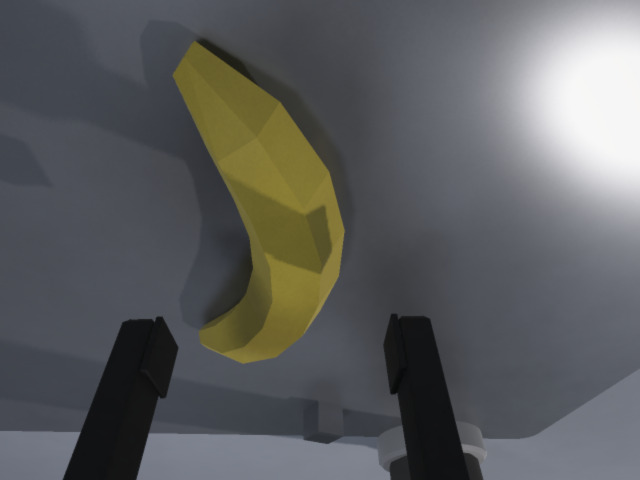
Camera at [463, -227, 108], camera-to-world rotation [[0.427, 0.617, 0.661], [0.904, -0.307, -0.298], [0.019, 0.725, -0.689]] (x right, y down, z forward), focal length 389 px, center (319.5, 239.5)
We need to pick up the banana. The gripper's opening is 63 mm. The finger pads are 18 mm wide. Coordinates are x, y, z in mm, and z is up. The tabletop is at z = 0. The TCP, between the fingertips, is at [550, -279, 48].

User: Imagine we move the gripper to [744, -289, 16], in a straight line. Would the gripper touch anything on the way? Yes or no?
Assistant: No

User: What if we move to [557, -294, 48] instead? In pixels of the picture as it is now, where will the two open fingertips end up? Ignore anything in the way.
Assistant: [150, 352] and [350, 350]

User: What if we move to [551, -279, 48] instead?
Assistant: [175, 334] and [388, 331]

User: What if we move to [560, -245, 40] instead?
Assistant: [293, 295] and [504, 293]
